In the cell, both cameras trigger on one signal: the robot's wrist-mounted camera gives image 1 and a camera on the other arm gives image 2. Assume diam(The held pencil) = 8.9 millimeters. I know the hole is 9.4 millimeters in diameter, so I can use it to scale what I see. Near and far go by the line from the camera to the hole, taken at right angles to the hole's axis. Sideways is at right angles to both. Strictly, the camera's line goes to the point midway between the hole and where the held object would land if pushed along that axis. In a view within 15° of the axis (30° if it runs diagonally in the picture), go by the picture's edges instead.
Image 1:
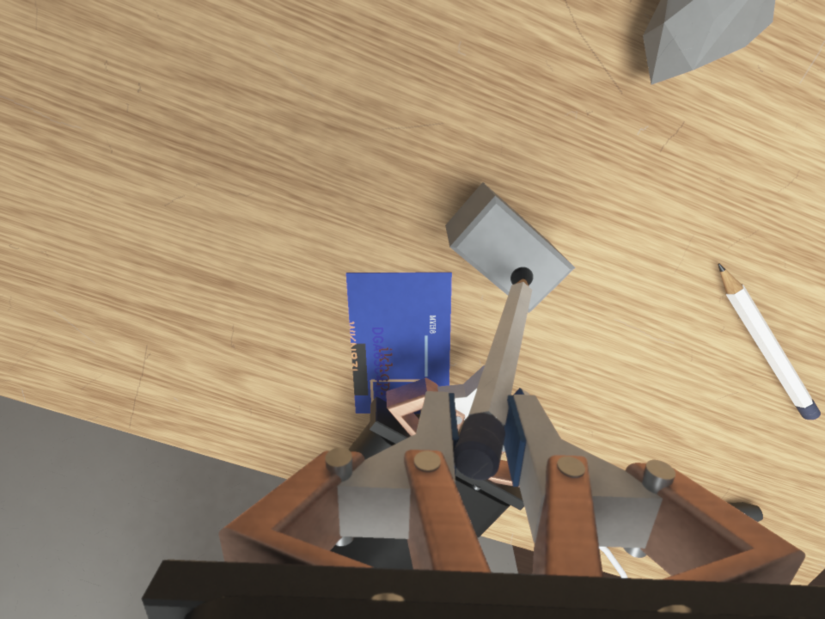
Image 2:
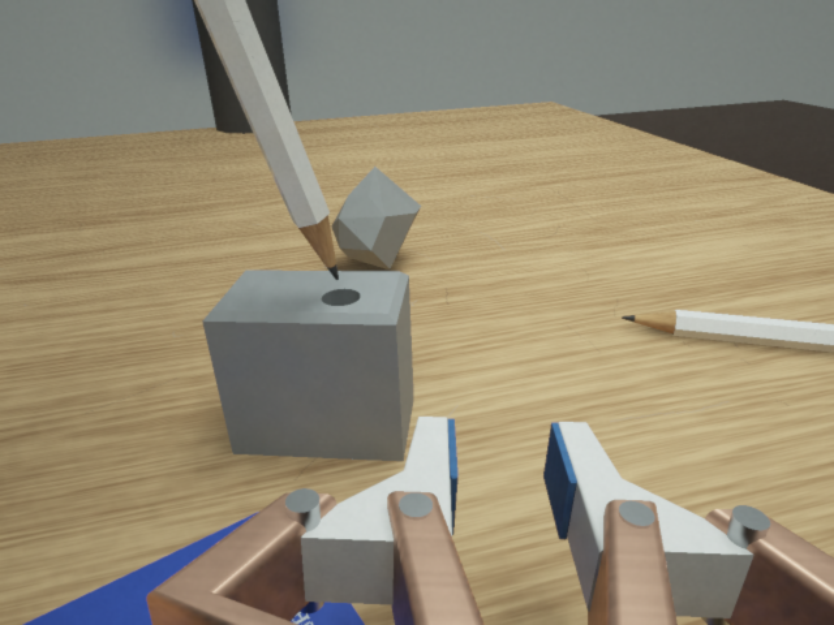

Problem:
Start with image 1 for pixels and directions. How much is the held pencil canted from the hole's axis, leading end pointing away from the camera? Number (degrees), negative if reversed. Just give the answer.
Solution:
9.5

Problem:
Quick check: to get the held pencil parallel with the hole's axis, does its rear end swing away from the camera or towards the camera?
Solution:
away

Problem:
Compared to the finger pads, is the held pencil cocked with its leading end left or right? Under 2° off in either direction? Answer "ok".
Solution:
right

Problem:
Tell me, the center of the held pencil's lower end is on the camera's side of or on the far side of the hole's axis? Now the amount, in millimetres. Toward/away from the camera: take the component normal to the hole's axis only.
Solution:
camera's side, 0.8 mm

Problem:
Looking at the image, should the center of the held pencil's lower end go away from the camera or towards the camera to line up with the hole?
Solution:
away
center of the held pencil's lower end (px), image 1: [524, 279]
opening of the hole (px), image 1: [521, 277]
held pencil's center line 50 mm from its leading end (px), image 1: [511, 327]
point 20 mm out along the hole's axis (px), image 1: [532, 295]
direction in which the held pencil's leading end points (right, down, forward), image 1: [0.29, -0.36, 0.89]
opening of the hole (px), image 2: [341, 297]
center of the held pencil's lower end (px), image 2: [337, 279]
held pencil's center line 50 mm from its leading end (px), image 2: [247, 67]
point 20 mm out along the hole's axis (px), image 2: [332, 217]
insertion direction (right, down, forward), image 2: [0.03, 0.88, 0.47]
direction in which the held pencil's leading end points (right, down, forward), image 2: [0.26, 0.77, 0.58]
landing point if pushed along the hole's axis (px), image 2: [339, 295]
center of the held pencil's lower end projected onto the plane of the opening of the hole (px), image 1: [522, 275]
